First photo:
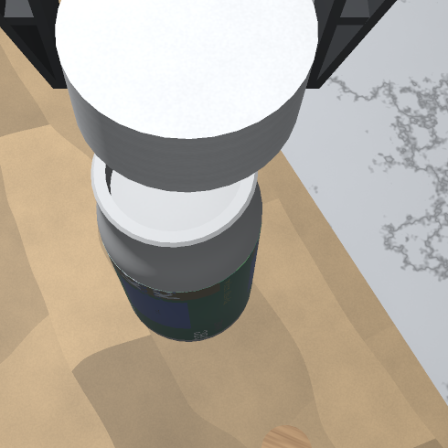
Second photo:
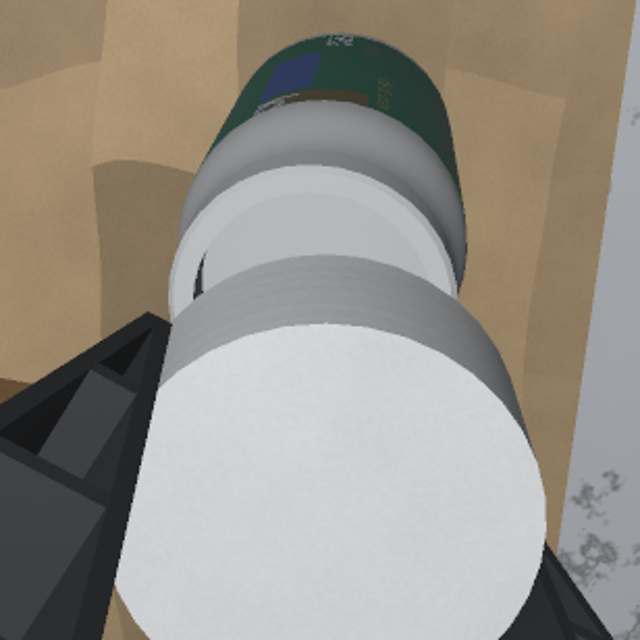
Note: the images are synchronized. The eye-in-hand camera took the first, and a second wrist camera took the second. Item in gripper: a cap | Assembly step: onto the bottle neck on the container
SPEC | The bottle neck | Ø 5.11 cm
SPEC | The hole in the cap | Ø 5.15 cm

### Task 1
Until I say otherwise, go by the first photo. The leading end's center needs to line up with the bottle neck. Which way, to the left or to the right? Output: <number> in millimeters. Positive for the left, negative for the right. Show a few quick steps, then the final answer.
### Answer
Leading end at [186, 91], bottle neck at [173, 167]
Gap along the axis ≈ 39.6 mm
Pushed straight on, it lands at [192, 167]
Its miss has a component of 18.2 px to the right
Scale that way ≈ 3.3 px/mm
Offset = 18.2 / 3.3 = 5.5 mm
Answer: +5.5
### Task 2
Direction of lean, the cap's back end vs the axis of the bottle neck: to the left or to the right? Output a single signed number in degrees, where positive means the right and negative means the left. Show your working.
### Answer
Leading end at [186, 91]
20 mm back along its center line: [186, 35]
If it were straight, that would be at [181, 37]
The difference has a component of 4.8 px to the right
At about 4.6 px/mm, that's 4.8 / 4.6 = 1.0 mm
Its back end leans asin(1.0 / 20) = 3° that way, so its leading end points to the left
Answer: +3
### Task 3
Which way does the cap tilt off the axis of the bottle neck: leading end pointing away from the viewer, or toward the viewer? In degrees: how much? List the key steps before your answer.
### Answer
Leading end at [186, 91]
20 mm back along its center line: [186, 35]
If it were straight, that would be at [181, 37]
The difference has a component of 1.3 px away from the viewer
At about 3.81 px/mm, that's 1.3 / 3.81 = 0.3 mm
Its back end leans asin(0.3 / 20) = 1° that way, so its leading end points toward the viewer
Answer: toward, 1 degree
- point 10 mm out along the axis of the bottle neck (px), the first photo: [171, 151]
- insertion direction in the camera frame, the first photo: [0.05, 0.33, 0.94]
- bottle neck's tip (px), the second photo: [311, 306]
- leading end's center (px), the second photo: [324, 435]
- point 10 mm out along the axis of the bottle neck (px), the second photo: [307, 329]
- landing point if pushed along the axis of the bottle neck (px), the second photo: [338, 323]
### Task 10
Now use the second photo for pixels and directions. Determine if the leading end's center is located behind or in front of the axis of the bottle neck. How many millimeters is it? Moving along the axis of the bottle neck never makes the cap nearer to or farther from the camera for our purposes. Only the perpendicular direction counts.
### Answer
behind, 2.4 mm
